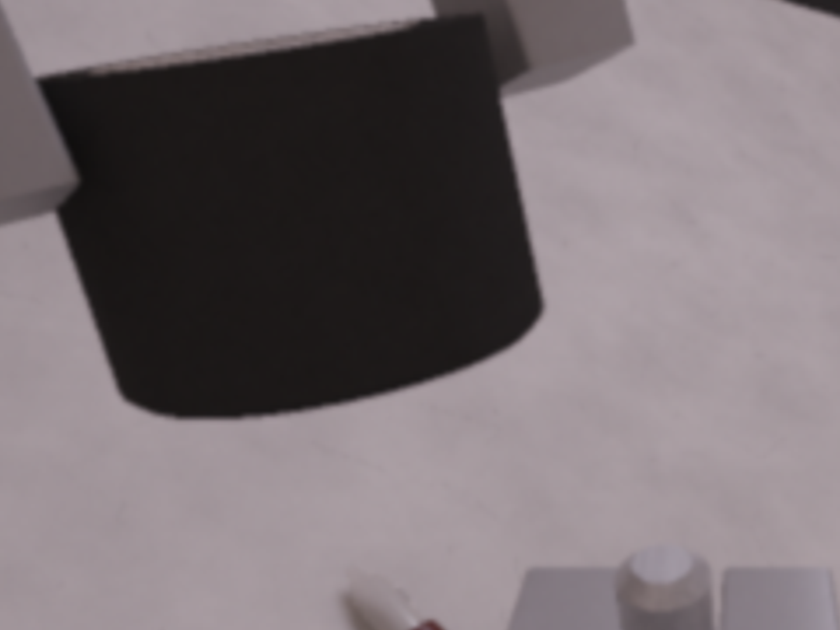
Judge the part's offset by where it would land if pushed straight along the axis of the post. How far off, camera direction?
16.1 mm too far from the camera.

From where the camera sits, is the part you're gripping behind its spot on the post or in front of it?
Behind

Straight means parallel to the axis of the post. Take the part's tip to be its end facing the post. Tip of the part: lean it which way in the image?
Left

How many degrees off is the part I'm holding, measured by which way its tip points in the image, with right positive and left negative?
3°

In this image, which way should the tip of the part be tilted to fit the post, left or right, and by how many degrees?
Left, 3 degrees

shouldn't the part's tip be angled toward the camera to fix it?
no

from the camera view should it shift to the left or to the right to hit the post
to the right
